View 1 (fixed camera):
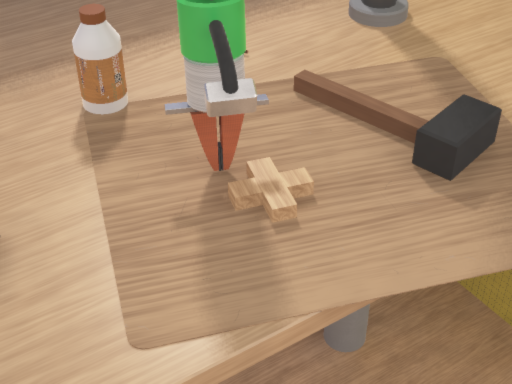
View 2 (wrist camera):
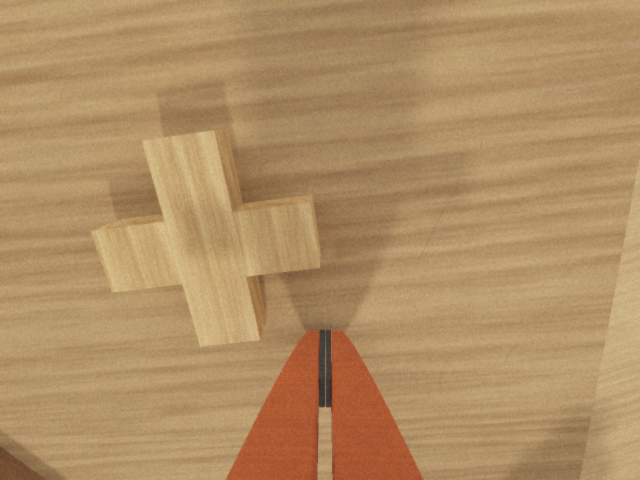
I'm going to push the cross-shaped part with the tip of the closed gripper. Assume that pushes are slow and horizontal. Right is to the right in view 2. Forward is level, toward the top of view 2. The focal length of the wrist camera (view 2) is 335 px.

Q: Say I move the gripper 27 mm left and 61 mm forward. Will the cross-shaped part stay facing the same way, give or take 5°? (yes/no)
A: no

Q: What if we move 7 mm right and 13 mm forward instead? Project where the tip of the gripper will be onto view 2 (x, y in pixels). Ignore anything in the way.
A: [340, 319]

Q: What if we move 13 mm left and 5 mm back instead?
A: [298, 351]

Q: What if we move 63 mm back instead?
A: [324, 445]

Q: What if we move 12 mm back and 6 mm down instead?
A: [325, 357]
